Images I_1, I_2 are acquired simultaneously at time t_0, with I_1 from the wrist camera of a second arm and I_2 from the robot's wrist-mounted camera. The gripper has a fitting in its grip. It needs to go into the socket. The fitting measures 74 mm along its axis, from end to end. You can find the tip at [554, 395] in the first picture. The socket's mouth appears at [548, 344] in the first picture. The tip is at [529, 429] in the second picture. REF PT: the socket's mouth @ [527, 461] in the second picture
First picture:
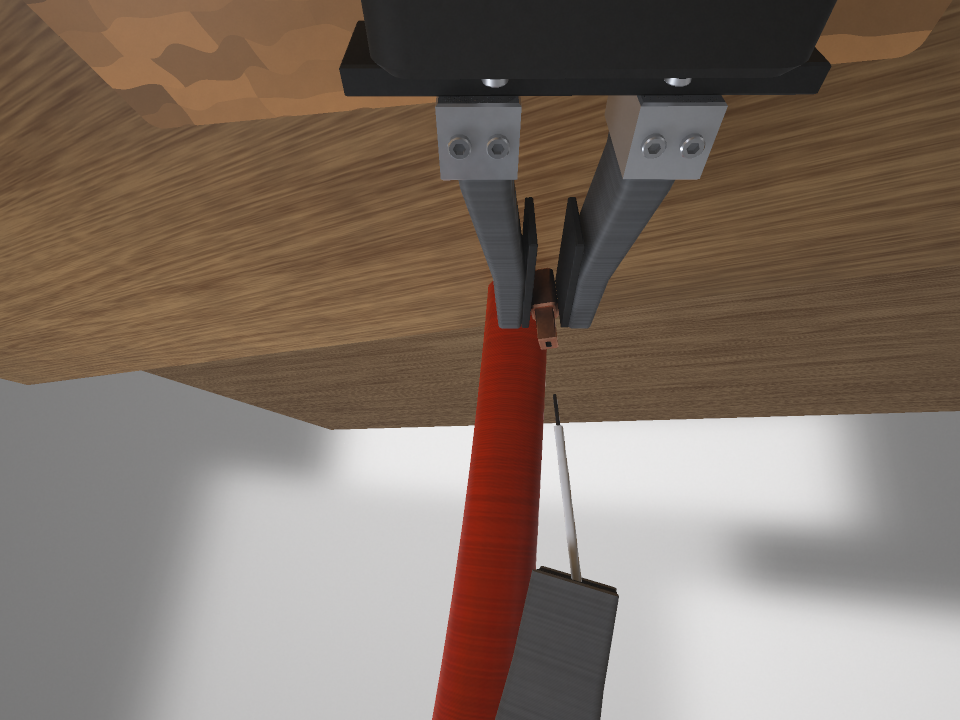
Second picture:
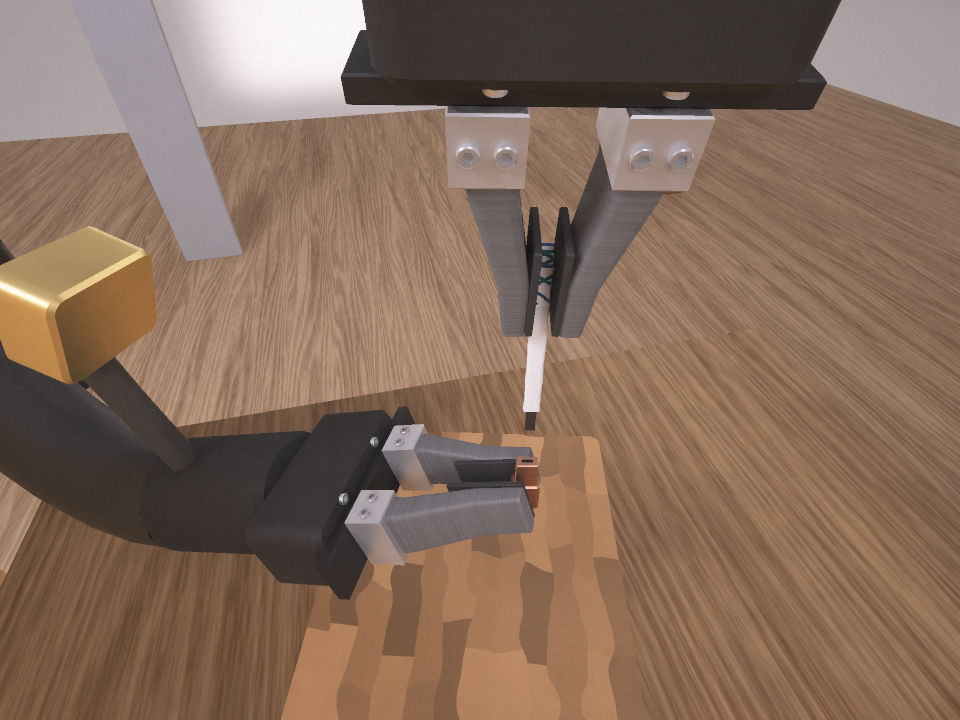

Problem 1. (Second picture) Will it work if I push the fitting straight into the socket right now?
Yes. It's lined up and straight, so guide it straight in.

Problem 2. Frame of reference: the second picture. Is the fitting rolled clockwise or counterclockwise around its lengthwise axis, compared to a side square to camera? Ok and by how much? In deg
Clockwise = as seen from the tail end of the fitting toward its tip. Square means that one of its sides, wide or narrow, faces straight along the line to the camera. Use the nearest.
Unclear from this view: somewhere between 16° clockwise and 18° counterclockwise. I'd look again from closer, or from another side.
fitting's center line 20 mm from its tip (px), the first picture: [562, 463]
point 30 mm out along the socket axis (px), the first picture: [559, 439]
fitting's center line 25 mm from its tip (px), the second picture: [534, 376]
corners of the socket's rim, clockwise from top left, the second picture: [521, 459], [532, 459], [533, 462], [521, 462]
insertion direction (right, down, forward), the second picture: [-0.01, 0.83, 0.55]
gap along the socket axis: 16.7 mm
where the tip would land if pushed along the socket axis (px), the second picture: [526, 461]
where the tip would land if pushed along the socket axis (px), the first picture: [548, 344]
